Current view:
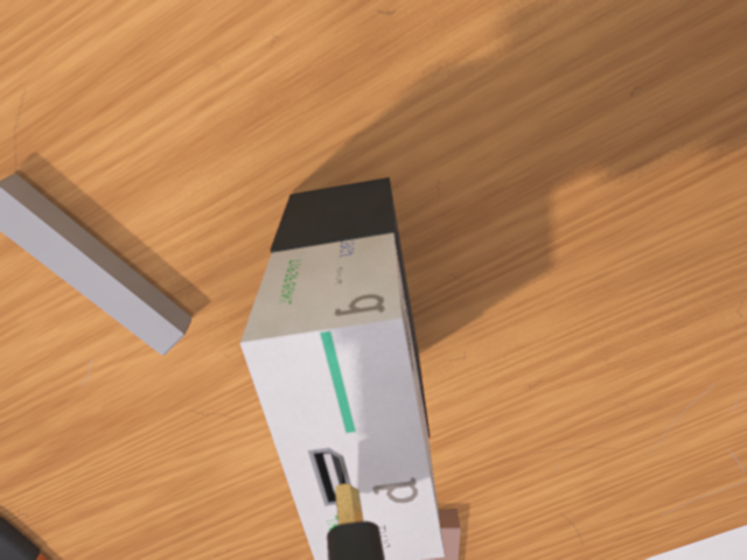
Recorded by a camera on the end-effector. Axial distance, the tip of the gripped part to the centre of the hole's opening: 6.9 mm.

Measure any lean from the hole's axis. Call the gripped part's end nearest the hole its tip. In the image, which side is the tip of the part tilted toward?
Left
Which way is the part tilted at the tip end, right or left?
Left
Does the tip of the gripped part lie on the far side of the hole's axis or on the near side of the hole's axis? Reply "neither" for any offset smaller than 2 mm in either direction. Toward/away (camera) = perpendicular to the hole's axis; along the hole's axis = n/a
neither
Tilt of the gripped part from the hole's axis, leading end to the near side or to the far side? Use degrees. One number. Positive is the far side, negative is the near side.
-2
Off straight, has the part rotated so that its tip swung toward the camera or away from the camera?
Toward the camera
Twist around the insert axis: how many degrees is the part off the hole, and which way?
10°, clockwise
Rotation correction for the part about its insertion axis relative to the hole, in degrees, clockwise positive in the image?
-10
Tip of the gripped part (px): (347, 507)
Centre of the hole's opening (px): (332, 476)
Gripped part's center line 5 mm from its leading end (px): (350, 529)
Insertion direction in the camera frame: [-0.01, -0.47, 0.88]
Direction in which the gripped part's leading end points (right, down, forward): [-0.15, -0.51, 0.85]
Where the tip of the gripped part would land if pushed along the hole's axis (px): (348, 479)
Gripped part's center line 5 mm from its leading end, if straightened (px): (347, 528)
